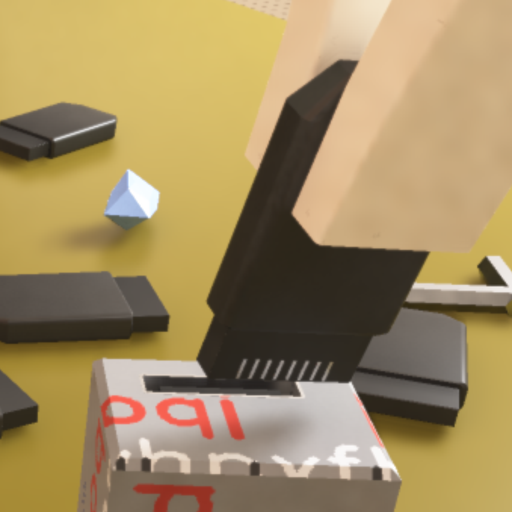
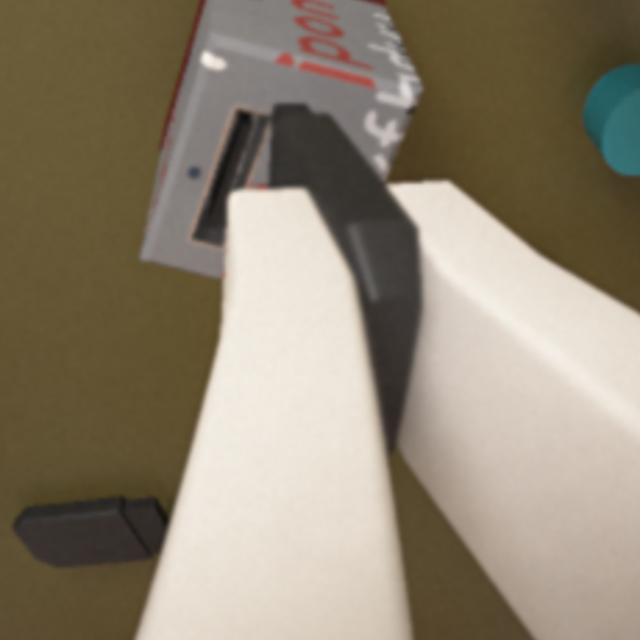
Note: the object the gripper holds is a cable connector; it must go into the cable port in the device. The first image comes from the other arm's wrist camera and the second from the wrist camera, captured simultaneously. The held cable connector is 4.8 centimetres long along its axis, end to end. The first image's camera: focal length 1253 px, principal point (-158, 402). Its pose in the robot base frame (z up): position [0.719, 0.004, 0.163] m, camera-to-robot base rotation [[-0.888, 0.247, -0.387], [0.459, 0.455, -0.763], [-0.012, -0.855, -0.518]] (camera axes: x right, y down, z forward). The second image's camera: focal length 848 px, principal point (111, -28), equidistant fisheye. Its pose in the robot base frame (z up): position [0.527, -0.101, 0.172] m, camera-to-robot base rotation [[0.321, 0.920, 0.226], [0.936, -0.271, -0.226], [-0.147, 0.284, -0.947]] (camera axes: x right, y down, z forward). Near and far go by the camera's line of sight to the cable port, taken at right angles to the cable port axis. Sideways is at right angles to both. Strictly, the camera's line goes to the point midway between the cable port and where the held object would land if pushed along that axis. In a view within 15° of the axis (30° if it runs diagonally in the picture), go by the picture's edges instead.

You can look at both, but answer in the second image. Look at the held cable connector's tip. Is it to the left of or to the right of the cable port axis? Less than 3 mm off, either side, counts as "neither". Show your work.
Tip at (284, 182), cable port at (229, 181)
Gap along the axis ≈ 6.4 mm
Pushed straight in, it lands at (282, 160)
Its miss has a component of 53.6 px right
Scale that way ≈ 6.76 px/mm
Offset = 53.6 / 6.76 = 7.9 mm
Answer: Right
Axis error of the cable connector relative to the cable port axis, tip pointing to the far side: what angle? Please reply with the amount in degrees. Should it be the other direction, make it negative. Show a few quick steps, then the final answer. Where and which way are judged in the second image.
Tip at (284, 182)
30 mm back along its center line: (336, 287)
If it were straight, that would be at (292, 319)
The difference has a component of 27.2 px to the near side
At about 7.04 px/mm, that's 27.2 / 7.04 = 3.9 mm
Its back end leans asin(3.9 / 30) = 7° that way, so its tip points to the far side
Answer: 7
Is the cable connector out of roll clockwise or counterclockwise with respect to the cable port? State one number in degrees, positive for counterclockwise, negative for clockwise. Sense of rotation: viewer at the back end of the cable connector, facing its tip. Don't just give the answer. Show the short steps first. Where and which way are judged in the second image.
Across its tip, its midline runs from (267, 182) to (300, 181)
Matched to the cable port, that would run from (268, 179) to (300, 185)
So it's rolled about 14° counterclockwise
Answer: 14
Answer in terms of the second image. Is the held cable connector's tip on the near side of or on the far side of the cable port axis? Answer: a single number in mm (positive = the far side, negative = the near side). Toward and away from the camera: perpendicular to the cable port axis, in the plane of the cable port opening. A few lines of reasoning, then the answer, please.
The second image: tip at (284, 182), cable port at (229, 181)
The first image: tip at (272, 372), cable port at (220, 386)
Let g be the gap along the axis, d the offset away from the second image's camera, and s the offset to the right in the second image
s ≈ 7.9 mm
In the second image it looks 0.0 mm out along the axis: 0.51 g + 0.86 d - 0.05 s = 0.0
In the first image it looks 3.2 mm out along the axis: 0.87 g - 0.26 d - 0.41 s = 3.2
Solving: g = 6.4 mm, d = -3.3 mm
Answer: -3.3
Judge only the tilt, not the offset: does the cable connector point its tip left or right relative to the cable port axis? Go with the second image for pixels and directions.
Left
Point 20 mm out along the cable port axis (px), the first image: (240, 270)
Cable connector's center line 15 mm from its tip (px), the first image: (310, 289)
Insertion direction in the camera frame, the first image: [0.01, 0.86, 0.52]
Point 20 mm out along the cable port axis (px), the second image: (225, 259)
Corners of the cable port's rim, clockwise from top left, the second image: (235, 107), (270, 116), (223, 247), (190, 239)
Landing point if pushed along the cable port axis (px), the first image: (265, 408)
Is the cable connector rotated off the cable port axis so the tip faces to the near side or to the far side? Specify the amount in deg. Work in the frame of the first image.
Far side, 4 deg
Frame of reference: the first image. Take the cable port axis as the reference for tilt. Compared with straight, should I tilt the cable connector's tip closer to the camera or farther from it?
Closer to the camera.
